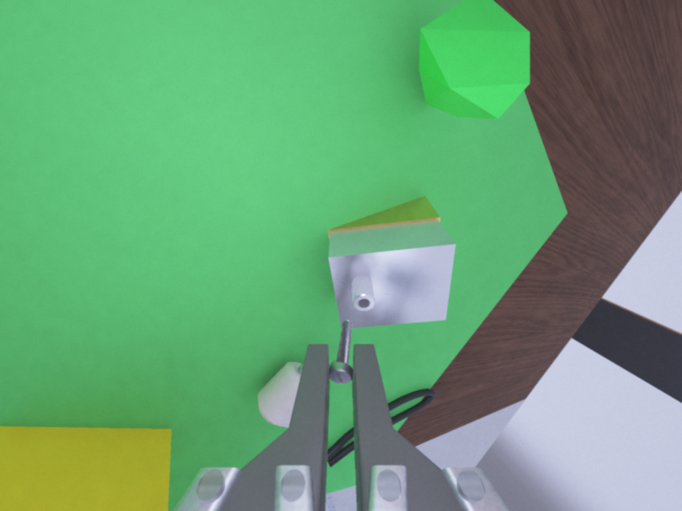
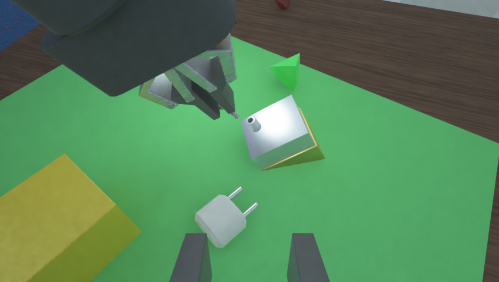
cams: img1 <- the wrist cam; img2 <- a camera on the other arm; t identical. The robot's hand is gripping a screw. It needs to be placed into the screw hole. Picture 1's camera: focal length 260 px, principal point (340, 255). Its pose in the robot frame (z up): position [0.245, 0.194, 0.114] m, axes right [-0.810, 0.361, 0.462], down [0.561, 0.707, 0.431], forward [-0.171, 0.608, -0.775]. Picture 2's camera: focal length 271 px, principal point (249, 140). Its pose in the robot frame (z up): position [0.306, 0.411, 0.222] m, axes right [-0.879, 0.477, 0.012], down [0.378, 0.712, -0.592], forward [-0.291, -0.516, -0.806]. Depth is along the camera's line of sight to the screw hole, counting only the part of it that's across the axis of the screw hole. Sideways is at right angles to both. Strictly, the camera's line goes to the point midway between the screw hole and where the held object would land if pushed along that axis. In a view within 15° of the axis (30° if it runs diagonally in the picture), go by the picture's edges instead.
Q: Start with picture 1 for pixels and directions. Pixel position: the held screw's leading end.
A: (347, 323)
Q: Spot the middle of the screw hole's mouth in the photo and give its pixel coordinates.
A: (364, 303)
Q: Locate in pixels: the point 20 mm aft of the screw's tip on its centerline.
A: (340, 371)
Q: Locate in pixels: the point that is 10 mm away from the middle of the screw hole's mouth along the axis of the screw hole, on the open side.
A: (366, 321)
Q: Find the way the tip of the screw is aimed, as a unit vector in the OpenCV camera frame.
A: [0.12, -0.55, 0.83]
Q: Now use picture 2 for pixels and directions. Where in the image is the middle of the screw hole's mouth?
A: (250, 120)
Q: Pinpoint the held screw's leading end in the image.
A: (237, 116)
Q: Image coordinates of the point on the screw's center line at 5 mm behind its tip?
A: (233, 114)
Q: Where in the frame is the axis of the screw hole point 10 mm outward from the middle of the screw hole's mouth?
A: (245, 114)
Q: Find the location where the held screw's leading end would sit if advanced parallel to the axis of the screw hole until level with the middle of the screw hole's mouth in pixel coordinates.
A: (243, 123)
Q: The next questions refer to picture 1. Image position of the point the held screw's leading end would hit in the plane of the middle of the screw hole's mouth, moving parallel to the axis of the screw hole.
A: (346, 303)
